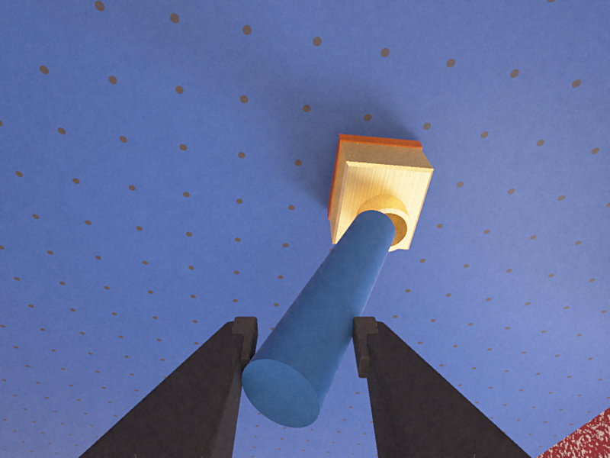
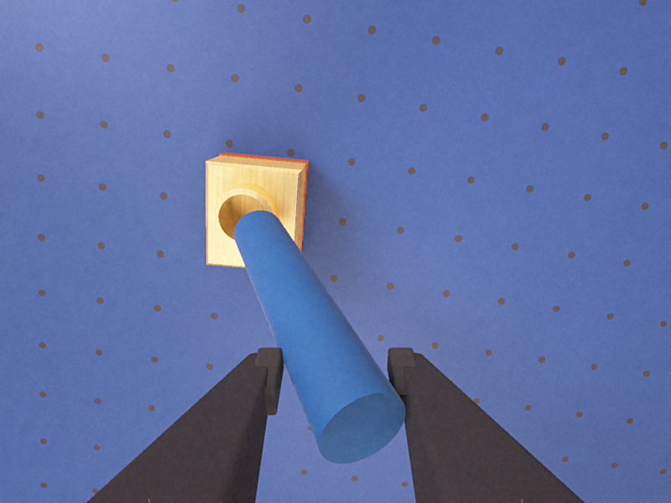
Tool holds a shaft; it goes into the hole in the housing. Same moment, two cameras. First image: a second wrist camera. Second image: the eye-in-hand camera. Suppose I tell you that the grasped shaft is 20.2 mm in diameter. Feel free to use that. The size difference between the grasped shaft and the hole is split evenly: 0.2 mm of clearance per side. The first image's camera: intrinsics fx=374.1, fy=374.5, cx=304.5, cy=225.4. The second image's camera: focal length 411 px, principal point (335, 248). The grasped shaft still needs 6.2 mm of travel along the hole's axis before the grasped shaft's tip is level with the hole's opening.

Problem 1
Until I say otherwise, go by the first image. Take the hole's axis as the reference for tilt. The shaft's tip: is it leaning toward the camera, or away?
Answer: away

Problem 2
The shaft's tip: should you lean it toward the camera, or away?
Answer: toward

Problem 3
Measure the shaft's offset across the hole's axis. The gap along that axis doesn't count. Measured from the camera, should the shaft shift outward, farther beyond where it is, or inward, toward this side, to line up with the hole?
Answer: Outward

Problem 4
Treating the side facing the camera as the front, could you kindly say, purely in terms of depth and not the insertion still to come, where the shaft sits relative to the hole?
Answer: In front of it

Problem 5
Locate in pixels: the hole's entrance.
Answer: (385, 231)

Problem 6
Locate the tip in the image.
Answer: (373, 230)

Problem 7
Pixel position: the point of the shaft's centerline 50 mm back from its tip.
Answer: (341, 286)

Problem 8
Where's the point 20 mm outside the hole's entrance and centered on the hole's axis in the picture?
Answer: (394, 257)

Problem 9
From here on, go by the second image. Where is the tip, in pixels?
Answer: (258, 233)

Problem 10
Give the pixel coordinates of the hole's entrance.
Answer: (242, 218)

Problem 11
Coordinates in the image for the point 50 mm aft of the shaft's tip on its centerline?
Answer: (294, 300)

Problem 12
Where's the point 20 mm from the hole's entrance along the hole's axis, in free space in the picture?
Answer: (231, 231)

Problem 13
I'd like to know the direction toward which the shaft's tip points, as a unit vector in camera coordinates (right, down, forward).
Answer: [-0.37, -0.45, 0.81]

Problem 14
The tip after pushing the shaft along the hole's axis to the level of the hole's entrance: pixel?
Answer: (261, 229)

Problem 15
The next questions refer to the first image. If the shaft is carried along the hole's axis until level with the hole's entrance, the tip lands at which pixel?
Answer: (371, 223)

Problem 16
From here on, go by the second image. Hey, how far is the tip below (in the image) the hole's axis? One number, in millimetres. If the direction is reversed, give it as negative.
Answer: 5

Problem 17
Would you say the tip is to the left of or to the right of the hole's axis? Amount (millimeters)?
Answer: Right, 8 mm

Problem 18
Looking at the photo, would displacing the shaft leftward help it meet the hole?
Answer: Yes
